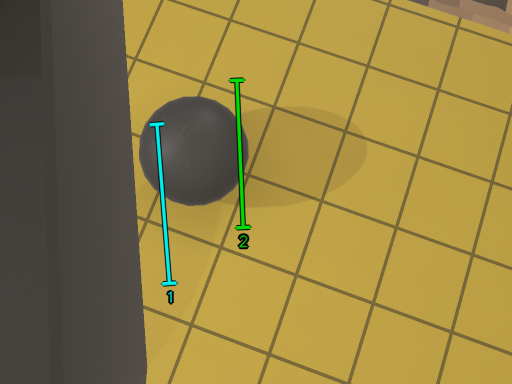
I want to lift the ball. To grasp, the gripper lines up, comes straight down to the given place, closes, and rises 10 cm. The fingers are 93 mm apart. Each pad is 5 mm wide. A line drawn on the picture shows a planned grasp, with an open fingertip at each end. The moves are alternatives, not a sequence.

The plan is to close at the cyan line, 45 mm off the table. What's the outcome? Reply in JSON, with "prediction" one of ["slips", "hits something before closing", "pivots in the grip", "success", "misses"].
{"prediction": "hits something before closing"}

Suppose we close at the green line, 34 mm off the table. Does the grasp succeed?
No
